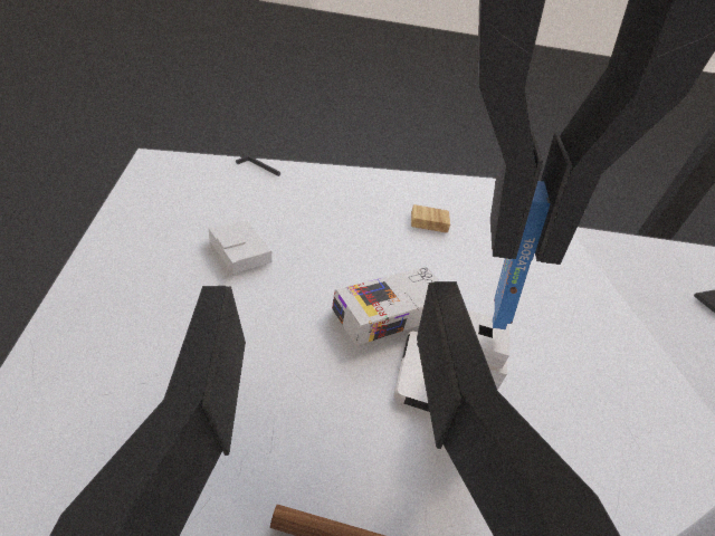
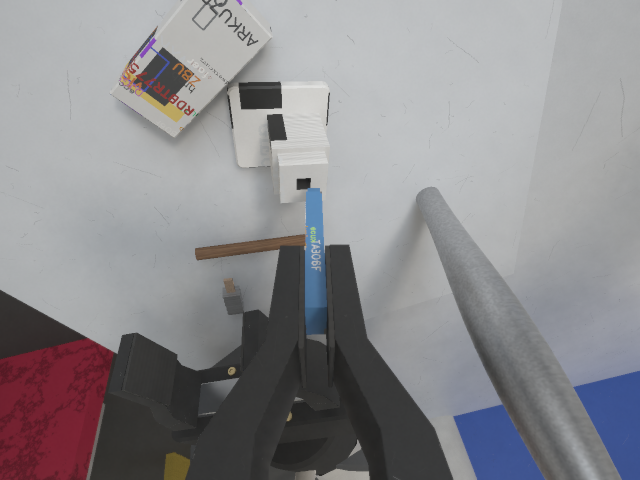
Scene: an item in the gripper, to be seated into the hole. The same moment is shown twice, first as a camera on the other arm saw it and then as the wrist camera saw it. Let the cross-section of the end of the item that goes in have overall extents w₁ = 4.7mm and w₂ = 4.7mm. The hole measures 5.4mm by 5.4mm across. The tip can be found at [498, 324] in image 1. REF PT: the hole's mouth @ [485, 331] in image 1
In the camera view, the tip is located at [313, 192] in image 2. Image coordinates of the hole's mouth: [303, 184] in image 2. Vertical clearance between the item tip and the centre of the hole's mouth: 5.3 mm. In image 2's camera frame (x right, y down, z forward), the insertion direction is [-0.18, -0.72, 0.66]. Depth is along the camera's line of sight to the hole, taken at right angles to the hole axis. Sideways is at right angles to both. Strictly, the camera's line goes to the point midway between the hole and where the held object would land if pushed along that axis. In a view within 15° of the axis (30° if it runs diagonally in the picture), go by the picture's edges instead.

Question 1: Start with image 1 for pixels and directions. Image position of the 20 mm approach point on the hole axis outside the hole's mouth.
[504, 294]
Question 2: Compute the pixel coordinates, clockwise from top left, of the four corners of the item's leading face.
[492, 319], [504, 321], [505, 330], [492, 328]
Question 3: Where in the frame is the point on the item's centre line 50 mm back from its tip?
[531, 209]
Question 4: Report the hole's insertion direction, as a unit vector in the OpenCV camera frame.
[-0.13, 0.75, 0.65]
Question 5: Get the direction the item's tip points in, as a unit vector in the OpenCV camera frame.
[0.01, 0.79, 0.61]
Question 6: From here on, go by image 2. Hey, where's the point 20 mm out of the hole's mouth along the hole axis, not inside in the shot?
[311, 219]
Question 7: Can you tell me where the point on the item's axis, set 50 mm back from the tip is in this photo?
[315, 302]
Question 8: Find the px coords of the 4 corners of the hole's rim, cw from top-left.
[296, 178], [310, 178], [310, 188], [296, 189]
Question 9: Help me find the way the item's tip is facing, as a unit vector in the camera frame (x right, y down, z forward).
[-0.04, -0.72, 0.69]
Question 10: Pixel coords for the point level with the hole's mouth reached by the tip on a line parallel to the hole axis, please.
[311, 184]
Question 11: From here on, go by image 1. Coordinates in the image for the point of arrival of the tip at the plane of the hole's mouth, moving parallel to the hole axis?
[493, 334]
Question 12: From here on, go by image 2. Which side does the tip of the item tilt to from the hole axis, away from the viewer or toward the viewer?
away
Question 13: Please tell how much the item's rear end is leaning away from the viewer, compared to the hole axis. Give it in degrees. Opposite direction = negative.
-3
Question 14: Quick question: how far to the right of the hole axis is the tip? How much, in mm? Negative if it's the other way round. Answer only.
3
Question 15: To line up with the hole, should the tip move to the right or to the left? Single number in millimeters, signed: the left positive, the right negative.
3
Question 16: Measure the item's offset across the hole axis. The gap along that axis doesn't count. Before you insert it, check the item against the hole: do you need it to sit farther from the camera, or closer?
Closer
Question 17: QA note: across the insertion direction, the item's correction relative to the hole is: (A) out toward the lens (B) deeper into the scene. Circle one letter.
A
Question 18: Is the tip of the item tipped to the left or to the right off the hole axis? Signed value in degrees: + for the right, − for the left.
8
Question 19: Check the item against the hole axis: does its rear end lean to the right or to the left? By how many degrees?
left, 8°
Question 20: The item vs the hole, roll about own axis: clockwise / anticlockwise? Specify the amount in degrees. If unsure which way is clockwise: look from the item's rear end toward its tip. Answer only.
anticlockwise, 3°
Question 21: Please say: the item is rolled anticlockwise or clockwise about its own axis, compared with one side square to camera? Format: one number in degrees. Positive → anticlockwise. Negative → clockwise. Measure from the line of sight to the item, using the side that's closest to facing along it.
0
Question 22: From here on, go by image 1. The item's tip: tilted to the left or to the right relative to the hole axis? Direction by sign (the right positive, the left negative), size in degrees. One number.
8
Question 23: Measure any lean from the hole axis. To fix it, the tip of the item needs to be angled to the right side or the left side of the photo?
It needs to be angled to the left side.
